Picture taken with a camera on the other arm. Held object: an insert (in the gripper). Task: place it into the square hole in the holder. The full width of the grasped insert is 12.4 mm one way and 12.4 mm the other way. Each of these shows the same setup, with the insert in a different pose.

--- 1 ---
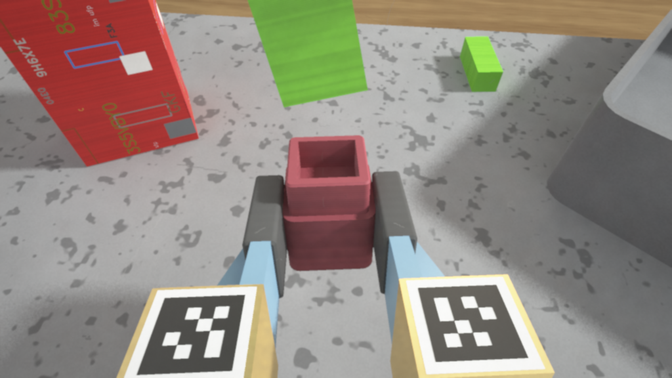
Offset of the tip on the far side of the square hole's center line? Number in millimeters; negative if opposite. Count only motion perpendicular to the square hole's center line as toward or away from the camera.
-11
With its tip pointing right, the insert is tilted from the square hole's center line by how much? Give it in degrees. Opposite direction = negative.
11
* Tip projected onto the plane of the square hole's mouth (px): (328, 193)
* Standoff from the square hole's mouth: 24 mm

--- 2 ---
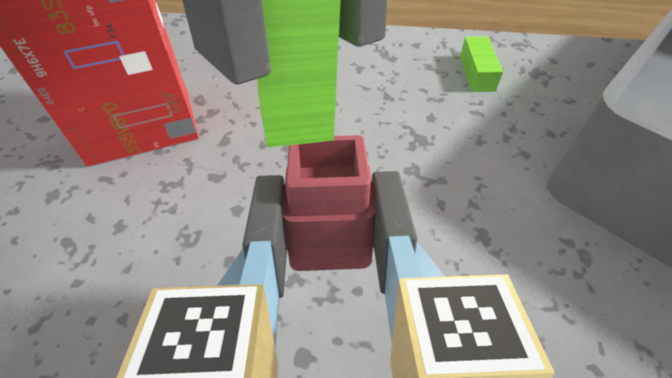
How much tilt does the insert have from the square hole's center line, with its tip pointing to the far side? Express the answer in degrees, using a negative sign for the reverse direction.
3
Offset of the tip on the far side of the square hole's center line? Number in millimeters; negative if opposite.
-2
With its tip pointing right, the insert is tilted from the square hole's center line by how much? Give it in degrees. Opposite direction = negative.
-3
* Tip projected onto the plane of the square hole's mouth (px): (299, 164)
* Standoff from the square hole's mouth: 10 mm

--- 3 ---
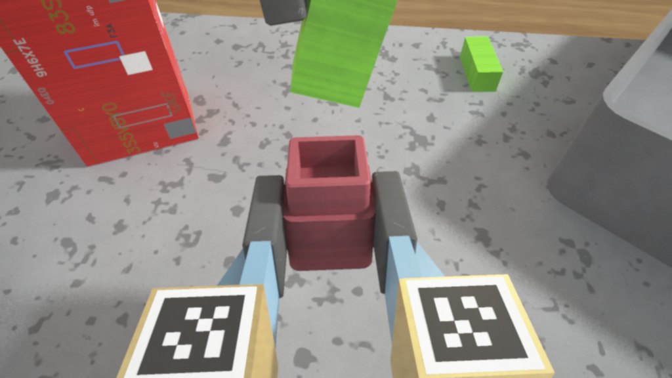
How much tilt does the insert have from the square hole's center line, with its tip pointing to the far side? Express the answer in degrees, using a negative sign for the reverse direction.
0
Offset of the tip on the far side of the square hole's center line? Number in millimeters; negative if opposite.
0
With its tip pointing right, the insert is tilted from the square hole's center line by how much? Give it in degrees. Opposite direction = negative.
-16
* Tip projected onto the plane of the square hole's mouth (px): (327, 158)
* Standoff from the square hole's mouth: 17 mm

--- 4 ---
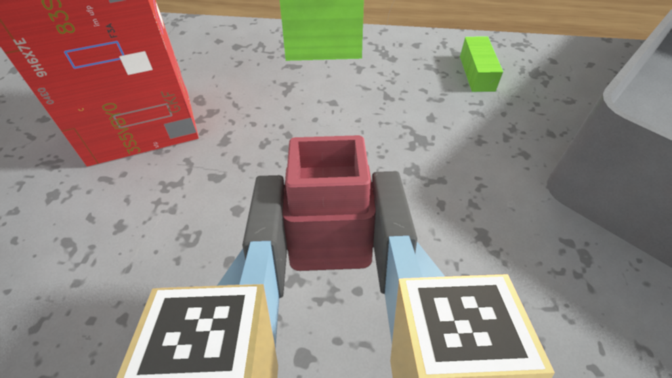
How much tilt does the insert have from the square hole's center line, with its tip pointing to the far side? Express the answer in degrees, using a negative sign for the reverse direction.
0
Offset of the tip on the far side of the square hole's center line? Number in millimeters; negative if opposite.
0
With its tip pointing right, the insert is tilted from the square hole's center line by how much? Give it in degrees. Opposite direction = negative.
0
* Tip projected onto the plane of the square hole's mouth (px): (327, 158)
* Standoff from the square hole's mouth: 25 mm

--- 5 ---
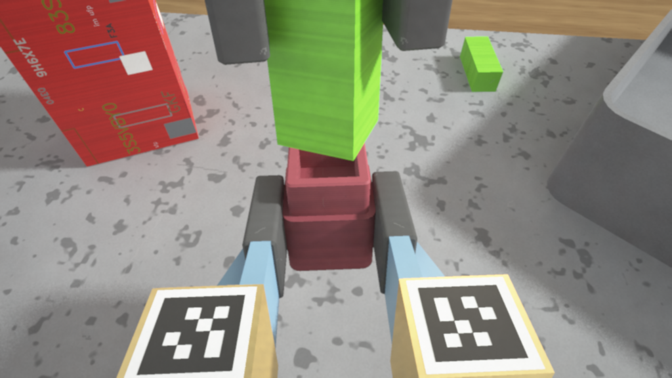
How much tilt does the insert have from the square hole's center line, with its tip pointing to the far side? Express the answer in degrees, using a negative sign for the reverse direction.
-3
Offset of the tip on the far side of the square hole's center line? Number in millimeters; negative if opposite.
-14
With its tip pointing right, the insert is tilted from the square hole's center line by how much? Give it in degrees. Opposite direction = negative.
0
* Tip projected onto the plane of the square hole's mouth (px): (331, 205)
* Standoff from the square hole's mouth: 16 mm

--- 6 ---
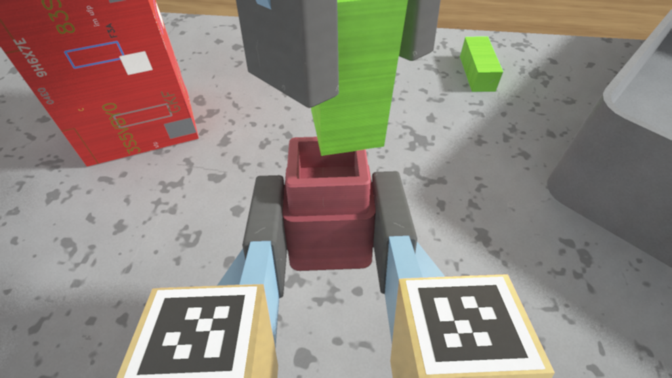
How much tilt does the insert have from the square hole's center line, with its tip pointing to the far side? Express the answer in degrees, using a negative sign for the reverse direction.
12
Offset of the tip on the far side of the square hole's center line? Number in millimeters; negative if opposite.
0
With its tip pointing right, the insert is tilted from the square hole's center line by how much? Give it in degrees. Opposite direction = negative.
-1
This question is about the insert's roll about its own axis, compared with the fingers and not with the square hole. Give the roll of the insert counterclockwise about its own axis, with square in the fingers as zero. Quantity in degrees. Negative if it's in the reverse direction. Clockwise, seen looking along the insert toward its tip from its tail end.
-30
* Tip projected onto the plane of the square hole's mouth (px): (346, 157)
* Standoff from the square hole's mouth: 7 mm

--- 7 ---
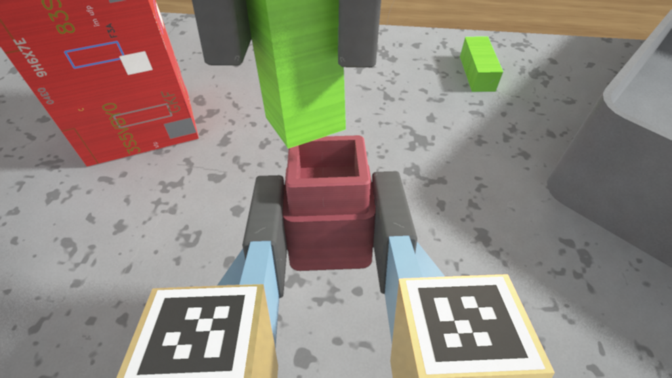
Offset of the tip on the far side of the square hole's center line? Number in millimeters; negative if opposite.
2
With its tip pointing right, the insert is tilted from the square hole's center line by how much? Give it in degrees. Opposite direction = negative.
2
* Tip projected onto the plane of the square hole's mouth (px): (307, 153)
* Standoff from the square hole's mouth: 8 mm

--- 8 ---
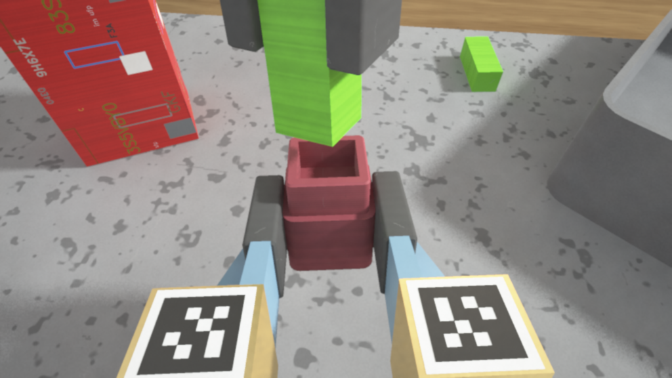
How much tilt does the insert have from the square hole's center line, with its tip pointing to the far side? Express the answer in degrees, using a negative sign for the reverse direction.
-6
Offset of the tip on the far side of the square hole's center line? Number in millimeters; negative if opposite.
-1
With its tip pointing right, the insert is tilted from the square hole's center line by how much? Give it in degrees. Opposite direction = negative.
1
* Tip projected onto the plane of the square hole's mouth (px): (321, 160)
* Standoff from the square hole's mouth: 9 mm
